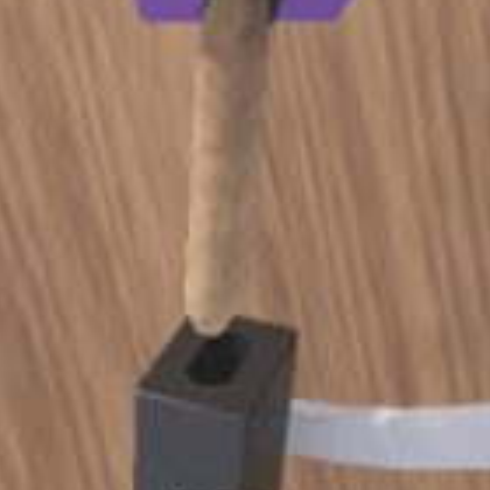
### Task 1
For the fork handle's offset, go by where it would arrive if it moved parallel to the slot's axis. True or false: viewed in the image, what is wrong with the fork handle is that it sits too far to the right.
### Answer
False

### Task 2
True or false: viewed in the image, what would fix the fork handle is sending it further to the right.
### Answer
True

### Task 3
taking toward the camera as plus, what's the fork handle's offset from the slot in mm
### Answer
+6 mm

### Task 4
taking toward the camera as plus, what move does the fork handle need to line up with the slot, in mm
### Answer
-6 mm

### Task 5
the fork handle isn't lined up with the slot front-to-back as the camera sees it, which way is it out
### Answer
forward, toward the camera
